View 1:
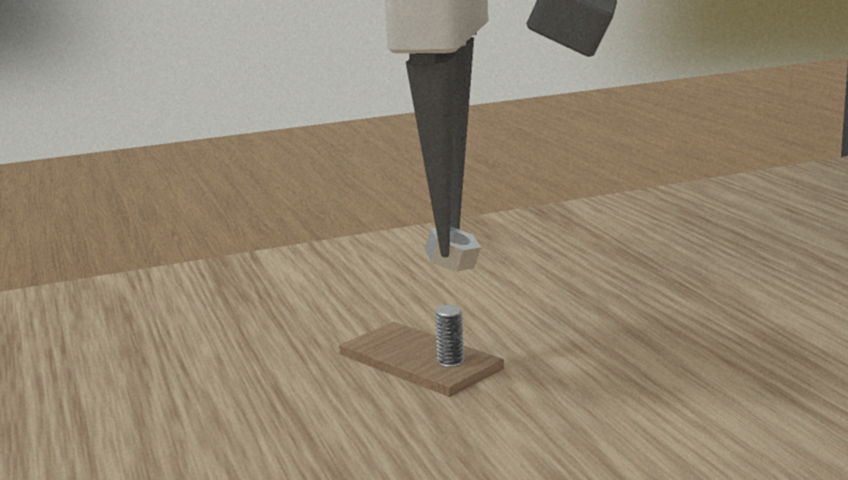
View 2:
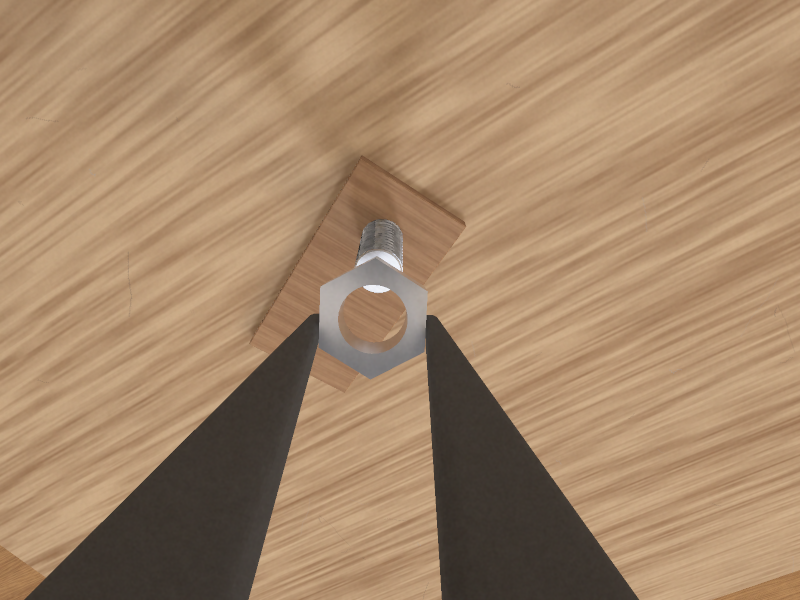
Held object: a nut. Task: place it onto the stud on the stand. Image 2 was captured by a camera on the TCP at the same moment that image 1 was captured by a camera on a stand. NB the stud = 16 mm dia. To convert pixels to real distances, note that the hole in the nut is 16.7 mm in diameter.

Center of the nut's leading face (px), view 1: (448, 259)
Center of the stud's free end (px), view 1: (448, 309)
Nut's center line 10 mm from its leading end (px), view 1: (454, 243)
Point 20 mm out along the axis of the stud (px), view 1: (447, 276)
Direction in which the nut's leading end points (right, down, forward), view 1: [-0.27, 0.88, 0.39]
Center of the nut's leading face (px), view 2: (374, 311)
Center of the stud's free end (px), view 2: (378, 272)
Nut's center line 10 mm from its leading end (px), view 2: (373, 317)
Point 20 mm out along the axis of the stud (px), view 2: (374, 299)
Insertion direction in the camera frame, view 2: [0.00, -0.44, 0.90]
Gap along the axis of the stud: 30.2 mm
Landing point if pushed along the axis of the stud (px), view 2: (379, 267)
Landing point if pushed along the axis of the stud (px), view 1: (451, 309)
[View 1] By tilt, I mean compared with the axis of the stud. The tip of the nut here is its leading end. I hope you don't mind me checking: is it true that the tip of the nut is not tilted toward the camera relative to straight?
Yes
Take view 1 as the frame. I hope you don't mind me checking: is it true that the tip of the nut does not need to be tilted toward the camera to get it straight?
No
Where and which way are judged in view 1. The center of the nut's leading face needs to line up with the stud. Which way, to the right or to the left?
Left
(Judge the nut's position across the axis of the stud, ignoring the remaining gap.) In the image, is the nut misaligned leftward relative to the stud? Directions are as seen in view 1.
No
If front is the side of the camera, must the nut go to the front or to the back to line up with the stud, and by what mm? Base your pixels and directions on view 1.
To the back, 0.9 mm.
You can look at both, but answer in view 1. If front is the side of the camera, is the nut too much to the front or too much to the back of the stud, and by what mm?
Too much to the front, 0.9 mm.
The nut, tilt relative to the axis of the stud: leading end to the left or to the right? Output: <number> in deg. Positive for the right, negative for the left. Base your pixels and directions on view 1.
-19
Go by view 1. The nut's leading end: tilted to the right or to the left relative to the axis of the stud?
Left
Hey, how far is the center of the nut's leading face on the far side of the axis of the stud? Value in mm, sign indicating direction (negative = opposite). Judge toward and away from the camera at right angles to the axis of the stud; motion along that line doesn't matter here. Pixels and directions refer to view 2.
-1.7
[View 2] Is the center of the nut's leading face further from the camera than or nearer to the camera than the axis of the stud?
Nearer
